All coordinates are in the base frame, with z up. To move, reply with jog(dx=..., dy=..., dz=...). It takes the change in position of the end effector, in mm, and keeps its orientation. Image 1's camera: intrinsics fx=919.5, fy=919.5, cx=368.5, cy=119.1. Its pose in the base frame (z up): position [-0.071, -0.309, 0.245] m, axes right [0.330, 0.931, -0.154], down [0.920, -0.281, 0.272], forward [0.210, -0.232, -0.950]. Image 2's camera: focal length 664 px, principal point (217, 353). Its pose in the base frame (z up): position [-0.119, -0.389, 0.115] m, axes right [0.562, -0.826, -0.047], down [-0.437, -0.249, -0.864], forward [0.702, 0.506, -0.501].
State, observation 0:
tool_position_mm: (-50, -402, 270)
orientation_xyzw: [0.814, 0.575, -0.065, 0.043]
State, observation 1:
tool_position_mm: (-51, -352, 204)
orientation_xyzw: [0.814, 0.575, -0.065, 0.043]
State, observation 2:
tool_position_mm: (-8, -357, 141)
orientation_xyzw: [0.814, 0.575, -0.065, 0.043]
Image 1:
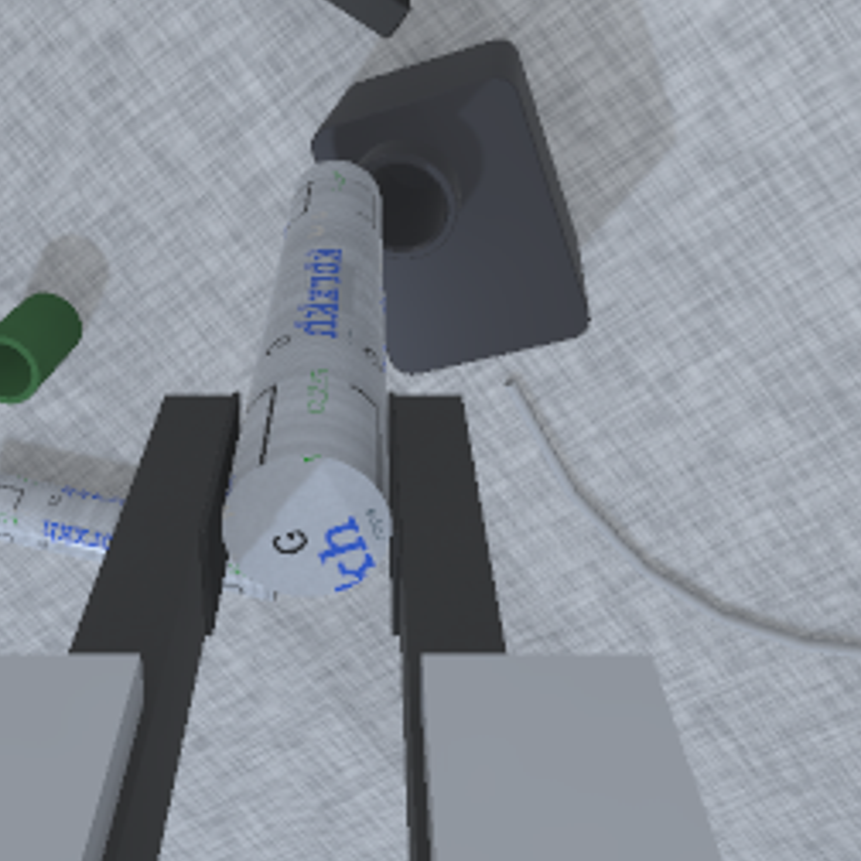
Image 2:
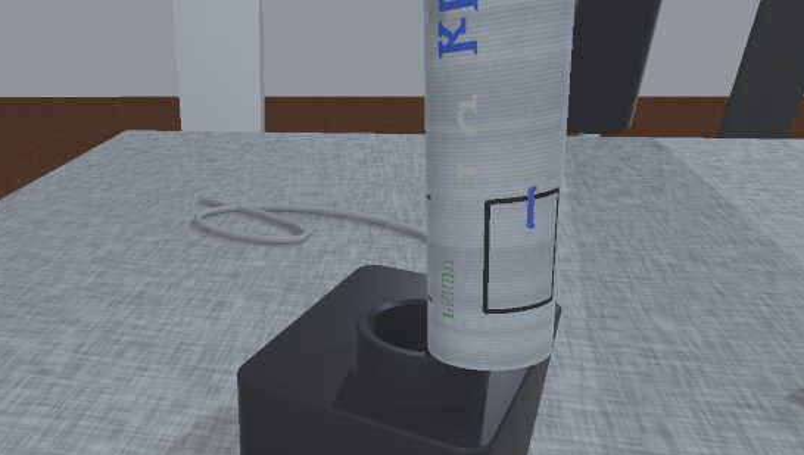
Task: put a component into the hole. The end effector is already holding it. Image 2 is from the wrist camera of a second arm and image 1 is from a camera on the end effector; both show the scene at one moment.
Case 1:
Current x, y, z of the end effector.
(-8, -357, 141)

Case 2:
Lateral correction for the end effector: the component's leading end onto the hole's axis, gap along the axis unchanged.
jog(dx=6, dy=13, dz=0)
